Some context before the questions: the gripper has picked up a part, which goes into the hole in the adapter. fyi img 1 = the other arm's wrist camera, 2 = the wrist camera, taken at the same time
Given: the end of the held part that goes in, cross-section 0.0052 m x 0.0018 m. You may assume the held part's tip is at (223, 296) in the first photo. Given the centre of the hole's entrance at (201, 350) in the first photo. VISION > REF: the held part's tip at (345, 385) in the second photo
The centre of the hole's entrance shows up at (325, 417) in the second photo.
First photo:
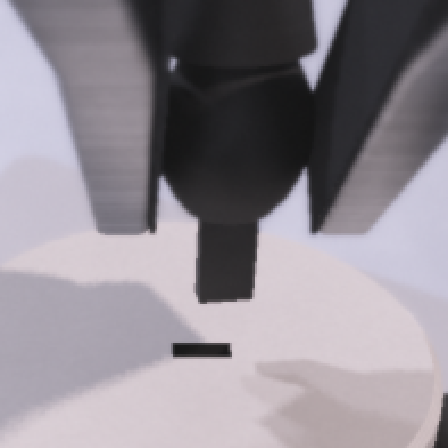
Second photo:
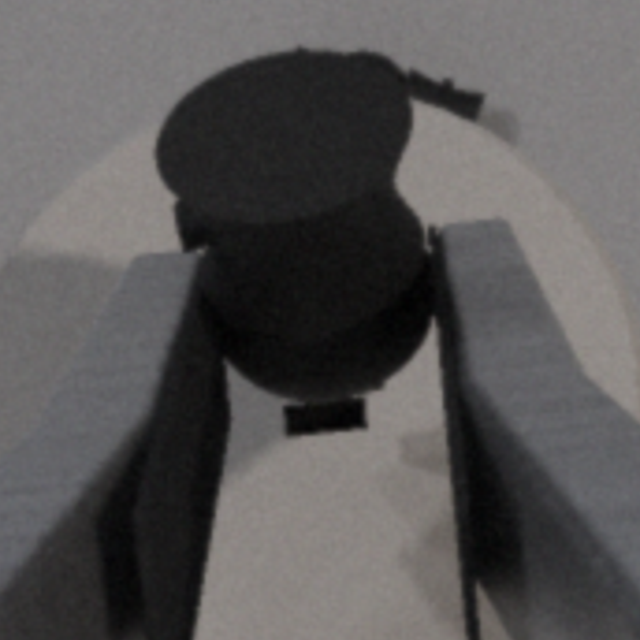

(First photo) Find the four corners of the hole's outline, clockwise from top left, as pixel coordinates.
(172, 343), (229, 343), (231, 357), (173, 357)
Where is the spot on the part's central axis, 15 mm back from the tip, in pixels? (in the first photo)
(232, 150)
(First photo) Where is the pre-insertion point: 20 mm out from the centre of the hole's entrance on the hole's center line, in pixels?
(211, 161)
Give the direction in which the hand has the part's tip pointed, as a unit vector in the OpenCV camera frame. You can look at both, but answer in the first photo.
[0.01, 0.84, 0.55]
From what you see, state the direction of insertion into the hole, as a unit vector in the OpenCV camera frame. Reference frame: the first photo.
[0.01, 0.85, 0.53]
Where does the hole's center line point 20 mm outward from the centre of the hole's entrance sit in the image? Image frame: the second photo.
(300, 317)
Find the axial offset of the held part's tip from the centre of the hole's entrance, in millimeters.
6.2 mm
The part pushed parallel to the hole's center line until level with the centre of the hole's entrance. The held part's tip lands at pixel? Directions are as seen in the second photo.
(351, 414)
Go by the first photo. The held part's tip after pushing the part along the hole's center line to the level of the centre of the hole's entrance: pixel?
(220, 350)
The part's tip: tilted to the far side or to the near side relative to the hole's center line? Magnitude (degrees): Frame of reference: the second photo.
Far side, 1°
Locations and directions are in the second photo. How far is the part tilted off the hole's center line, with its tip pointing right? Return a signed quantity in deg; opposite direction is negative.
0
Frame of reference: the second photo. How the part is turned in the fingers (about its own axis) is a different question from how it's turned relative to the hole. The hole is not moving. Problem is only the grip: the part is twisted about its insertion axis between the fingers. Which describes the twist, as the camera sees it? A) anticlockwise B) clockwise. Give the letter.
A
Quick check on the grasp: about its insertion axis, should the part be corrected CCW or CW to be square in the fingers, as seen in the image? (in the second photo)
CW
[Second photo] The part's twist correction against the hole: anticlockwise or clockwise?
The twist correction is clockwise.
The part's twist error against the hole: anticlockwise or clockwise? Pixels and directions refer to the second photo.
The twist error is anticlockwise.
